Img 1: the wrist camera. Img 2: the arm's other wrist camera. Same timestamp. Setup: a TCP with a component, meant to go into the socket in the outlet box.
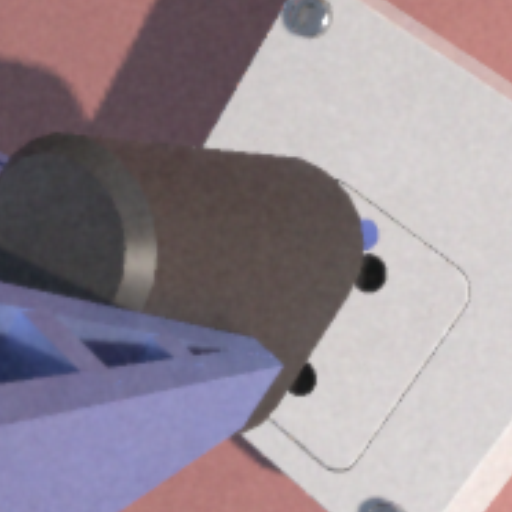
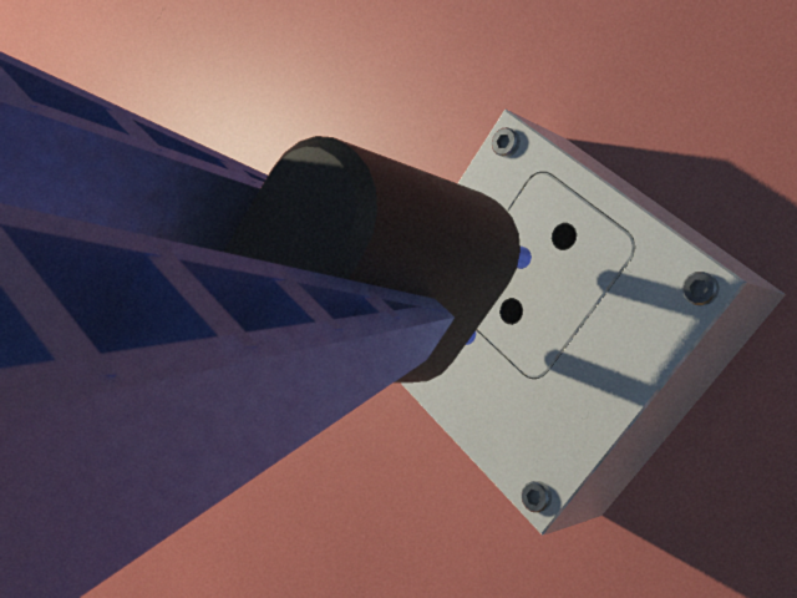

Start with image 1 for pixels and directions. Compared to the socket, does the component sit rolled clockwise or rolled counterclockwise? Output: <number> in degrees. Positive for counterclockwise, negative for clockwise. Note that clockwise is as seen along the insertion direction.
0
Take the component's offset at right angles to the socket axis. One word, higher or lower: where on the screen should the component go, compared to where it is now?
lower
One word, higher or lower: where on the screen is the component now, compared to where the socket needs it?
higher
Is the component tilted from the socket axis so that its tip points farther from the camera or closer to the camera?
Closer
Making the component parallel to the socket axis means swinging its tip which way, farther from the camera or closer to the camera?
Farther
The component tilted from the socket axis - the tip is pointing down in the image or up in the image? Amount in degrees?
0 degrees
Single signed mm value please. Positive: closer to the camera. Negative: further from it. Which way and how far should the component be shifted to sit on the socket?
-4.5
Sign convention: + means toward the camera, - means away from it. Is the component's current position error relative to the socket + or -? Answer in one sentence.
The error is +.
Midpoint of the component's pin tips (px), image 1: (329, 292)
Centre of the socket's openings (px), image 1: (333, 326)
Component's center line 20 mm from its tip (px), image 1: (252, 298)
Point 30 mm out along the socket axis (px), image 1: (230, 340)
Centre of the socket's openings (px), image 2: (537, 274)
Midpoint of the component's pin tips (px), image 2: (494, 296)
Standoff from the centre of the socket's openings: 9.7 mm
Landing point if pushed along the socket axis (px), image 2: (518, 300)
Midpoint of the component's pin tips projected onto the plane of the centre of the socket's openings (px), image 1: (358, 290)
